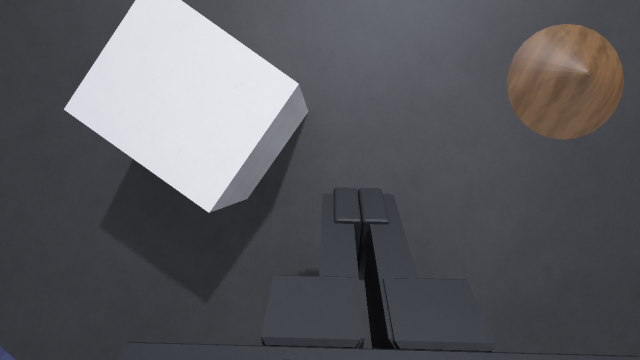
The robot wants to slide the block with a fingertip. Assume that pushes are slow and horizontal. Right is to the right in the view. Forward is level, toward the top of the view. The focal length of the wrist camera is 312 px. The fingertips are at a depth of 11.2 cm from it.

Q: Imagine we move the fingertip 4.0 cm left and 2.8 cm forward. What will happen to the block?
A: It slides along with almost no turn.

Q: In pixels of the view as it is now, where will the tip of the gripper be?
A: [245, 140]

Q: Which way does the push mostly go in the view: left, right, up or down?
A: left

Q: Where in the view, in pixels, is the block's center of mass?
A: [208, 110]
